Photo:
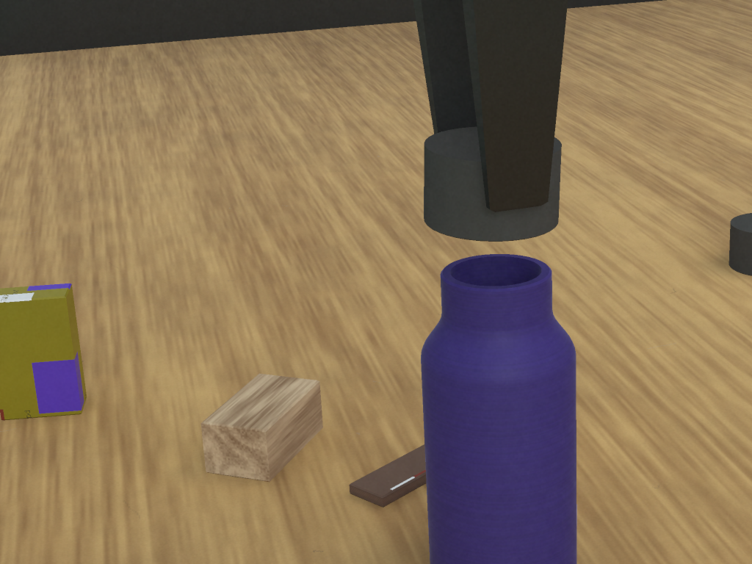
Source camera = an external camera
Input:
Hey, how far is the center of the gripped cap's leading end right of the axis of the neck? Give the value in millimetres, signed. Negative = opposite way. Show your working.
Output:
Lower end at (490, 219), neck at (495, 270)
Gap along the axis ≈ 17.9 mm
Pushed straight on, it lands at (492, 280)
Its miss has a component of 3.7 px left
Scale that way ≈ 3.5 px/mm
Offset = 3.7 / 3.5 = 1.1 mm
=> -1.1
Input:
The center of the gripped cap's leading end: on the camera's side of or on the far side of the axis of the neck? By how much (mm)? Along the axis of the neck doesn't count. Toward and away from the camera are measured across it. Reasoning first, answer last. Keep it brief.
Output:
Lower end at (490, 219), neck at (495, 270)
Gap along the axis ≈ 17.9 mm
Pushed straight on, it lands at (492, 280)
Its miss has a component of 9.3 px towards the camera
Scale that way ≈ 1.15 px/mm
Offset = 9.3 / 1.15 = 8.1 mm
=> Camera's side, 8.1 mm
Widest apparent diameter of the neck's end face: 107 px
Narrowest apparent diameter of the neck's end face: 35 px
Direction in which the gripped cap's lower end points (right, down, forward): [0.01, 0.94, 0.35]
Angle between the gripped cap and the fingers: 4°
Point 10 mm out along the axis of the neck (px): (495, 237)
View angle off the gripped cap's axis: 72°
